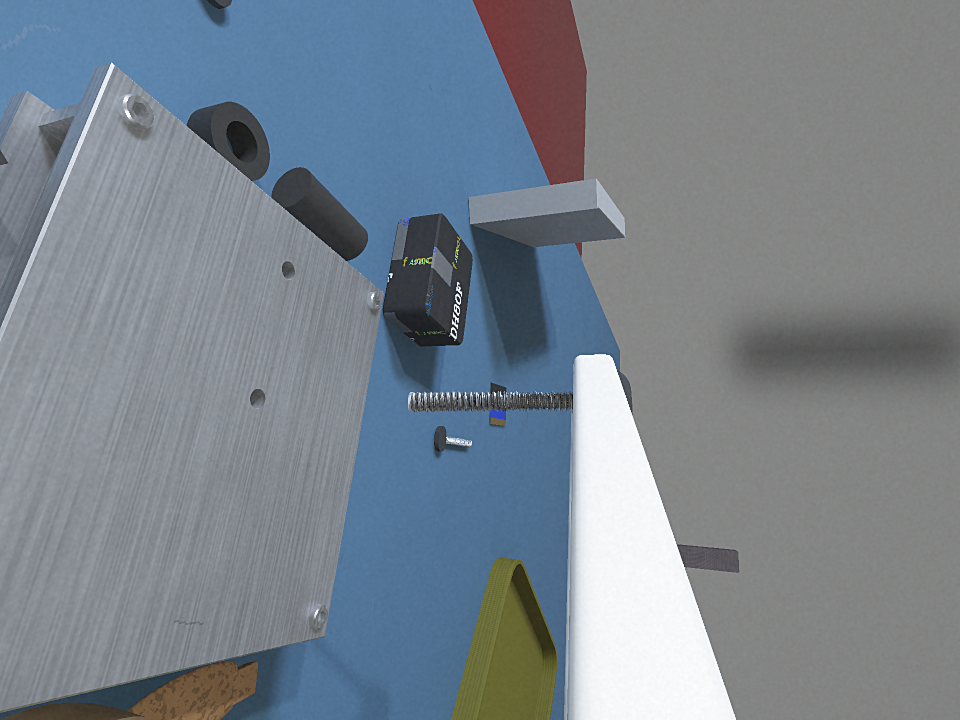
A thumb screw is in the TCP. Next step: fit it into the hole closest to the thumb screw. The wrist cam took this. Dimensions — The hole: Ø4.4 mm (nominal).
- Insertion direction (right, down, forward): [-0.93, 0.03, 0.35]
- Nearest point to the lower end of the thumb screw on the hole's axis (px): (413, 399)
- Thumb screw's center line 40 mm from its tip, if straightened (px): (625, 403)
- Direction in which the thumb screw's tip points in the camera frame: [-1.00, 0.01, 0.09]
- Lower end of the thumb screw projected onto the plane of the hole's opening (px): (253, 401)
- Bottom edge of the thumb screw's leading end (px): (409, 412)
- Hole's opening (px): (257, 398)
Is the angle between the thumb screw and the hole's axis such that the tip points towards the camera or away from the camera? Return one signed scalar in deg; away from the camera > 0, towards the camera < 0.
-16
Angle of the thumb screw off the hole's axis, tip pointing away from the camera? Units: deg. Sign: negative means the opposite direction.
-16
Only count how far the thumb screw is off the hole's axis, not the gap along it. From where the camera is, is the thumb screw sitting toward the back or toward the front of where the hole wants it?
front
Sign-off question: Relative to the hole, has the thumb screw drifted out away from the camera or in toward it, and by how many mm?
In toward the camera, 1.3 mm
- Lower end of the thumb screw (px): (410, 402)
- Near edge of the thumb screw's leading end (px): (407, 402)
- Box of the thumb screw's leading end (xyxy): [407, 392, 412, 412]
